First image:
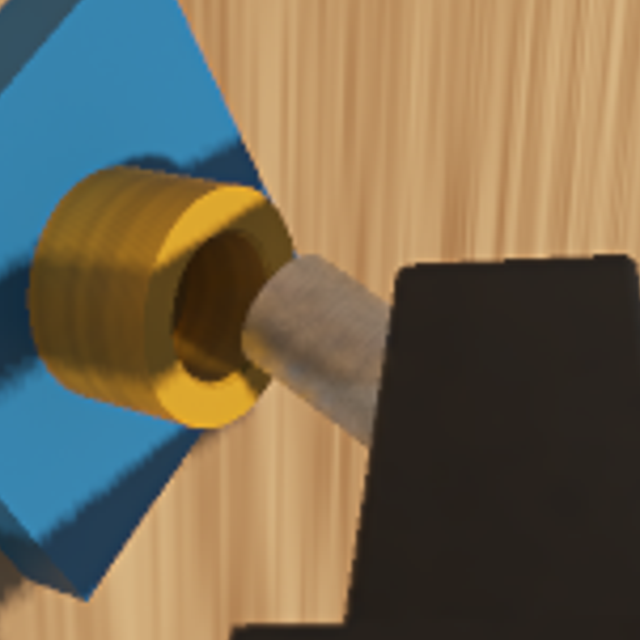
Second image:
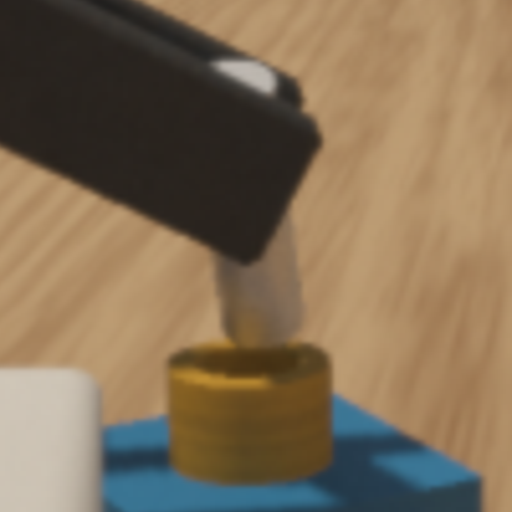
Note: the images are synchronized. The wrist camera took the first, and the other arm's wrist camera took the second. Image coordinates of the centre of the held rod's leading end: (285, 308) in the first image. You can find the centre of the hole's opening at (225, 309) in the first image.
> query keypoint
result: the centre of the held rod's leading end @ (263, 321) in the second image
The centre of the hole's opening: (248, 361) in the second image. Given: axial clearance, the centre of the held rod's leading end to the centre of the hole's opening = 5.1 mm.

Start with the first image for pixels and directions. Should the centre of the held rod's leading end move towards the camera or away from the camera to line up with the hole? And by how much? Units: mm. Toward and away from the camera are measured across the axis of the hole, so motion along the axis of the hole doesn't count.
Towards, 2 mm

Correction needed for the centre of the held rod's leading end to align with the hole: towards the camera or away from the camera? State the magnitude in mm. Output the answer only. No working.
Towards, 2 mm

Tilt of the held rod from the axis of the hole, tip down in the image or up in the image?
Up

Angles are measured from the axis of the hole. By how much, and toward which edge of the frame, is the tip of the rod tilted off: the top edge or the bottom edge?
21° toward the top edge

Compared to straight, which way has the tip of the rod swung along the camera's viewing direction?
Toward the camera

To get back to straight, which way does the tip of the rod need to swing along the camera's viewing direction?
Away from the camera

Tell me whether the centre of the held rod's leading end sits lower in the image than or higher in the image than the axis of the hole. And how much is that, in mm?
Higher, 1 mm

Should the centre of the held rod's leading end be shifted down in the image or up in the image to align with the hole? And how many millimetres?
Down, 1 mm

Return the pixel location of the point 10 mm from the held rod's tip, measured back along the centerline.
(372, 371)

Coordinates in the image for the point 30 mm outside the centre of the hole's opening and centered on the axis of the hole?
(530, 378)

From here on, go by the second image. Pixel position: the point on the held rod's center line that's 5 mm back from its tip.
(258, 290)

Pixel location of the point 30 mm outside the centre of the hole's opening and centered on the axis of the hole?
(241, 132)

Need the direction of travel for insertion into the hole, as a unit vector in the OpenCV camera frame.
[0.01, 0.97, 0.22]

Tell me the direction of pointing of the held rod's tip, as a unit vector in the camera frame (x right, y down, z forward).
[0.08, 0.82, 0.56]

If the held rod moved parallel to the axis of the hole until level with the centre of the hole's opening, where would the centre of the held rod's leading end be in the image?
(264, 360)

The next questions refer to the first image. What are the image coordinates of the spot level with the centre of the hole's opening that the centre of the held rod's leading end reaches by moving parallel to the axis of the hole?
(239, 298)

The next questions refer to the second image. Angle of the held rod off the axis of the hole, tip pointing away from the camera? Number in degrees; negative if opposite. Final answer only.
21

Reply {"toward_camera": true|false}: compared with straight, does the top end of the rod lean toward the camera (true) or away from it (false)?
{"toward_camera": true}
